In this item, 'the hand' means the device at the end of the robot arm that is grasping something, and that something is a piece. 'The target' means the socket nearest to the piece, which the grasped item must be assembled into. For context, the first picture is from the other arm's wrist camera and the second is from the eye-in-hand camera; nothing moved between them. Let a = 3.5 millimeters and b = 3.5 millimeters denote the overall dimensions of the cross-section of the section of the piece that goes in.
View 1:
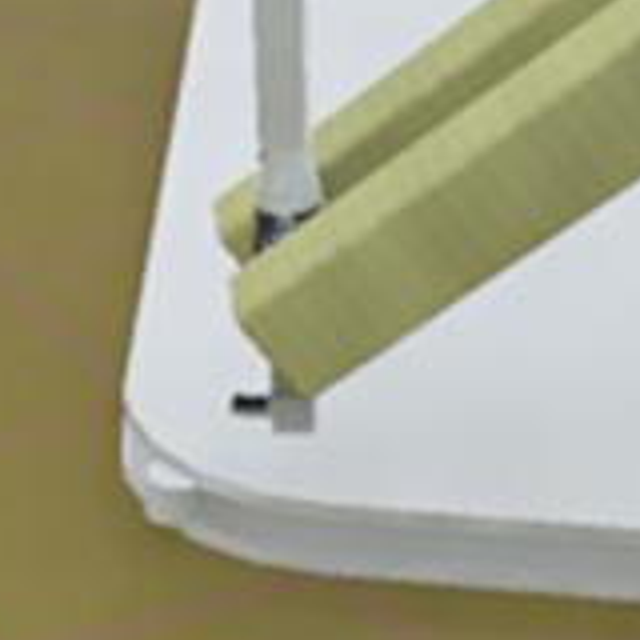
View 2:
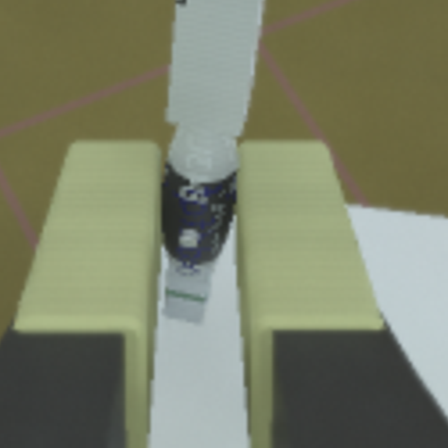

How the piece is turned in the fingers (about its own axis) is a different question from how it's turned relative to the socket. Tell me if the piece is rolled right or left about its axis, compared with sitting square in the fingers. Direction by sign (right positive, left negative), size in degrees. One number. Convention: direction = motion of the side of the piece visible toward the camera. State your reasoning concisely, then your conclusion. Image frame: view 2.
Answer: Across its leading end, its midline runs from x=166, y=301 to x=205, y=310
Square in the fingers, that would run from x=166, y=305 to x=206, y=306
So it's rolled about 12° left
=> -12
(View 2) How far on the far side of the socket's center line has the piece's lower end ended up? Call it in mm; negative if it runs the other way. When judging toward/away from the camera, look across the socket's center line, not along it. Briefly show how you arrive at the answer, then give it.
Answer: View 2: leading end at x=186, y=305, socket at x=283, y=303
View 1: leading end at x=295, y=424, socket at x=255, y=405
Let g be the gap along the axis, d the offset away from view 2's camera, and s the offset to the right in view 2
s ≈ -8.7 mm
In view 2 it looks -1.4 mm out along the axis: 0.49 g + 0.87 d + 0.05 s = -1.4
In view 1 it looks -1.3 mm out along the axis: 0.87 g - 0.03 d + 0.49 s = -1.3
Solving: g = 3.3 mm, d = -3.0 mm
=> -3.0
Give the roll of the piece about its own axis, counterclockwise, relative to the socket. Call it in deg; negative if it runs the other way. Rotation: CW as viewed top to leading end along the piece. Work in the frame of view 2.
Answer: -4
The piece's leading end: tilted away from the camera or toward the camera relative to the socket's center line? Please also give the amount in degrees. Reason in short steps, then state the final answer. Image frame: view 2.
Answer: Leading end at x=186, y=305
30 mm back along its center line: x=213, y=67
If it were straight, that would be at x=191, y=103
The difference has a component of 39.1 px away from the camera
At about 11.0 px/mm, that's 39.1 / 11.0 = 3.6 mm
Its top leans asin(3.6 / 30) = 7° that way, so its leading end points toward the camera
=> toward, 7 deg
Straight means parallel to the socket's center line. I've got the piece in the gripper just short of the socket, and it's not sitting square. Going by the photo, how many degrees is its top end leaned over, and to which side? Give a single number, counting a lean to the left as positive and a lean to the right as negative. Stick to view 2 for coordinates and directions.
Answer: -3°
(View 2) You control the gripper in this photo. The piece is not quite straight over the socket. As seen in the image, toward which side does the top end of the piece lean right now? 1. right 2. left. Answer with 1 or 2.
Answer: 1
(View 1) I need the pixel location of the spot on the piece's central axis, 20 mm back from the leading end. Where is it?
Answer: x=287, y=200
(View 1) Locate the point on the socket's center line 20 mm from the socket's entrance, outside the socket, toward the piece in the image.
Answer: x=275, y=194
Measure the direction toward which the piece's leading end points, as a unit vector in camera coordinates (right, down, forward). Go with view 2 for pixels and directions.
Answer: [-0.07, 0.62, 0.79]
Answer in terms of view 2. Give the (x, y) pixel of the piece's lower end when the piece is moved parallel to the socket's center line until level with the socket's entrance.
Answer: x=186, y=323
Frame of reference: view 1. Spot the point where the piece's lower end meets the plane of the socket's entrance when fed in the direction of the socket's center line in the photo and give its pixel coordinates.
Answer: x=291, y=457
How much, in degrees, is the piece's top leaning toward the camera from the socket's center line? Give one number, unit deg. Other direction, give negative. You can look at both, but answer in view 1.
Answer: -2
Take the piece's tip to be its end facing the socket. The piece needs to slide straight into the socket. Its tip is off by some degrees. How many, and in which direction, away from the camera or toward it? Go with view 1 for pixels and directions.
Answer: 2 degrees, toward the camera.
